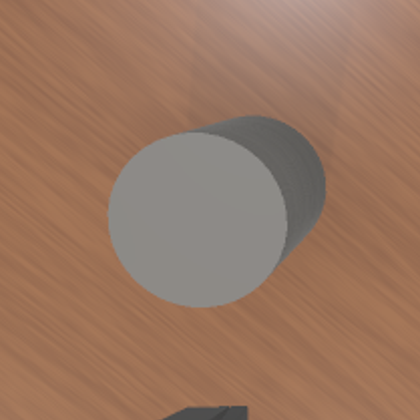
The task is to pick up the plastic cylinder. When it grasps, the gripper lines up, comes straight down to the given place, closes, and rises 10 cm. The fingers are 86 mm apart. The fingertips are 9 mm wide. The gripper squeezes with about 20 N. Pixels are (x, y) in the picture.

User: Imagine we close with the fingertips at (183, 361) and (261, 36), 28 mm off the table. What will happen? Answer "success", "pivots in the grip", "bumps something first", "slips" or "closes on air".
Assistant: success
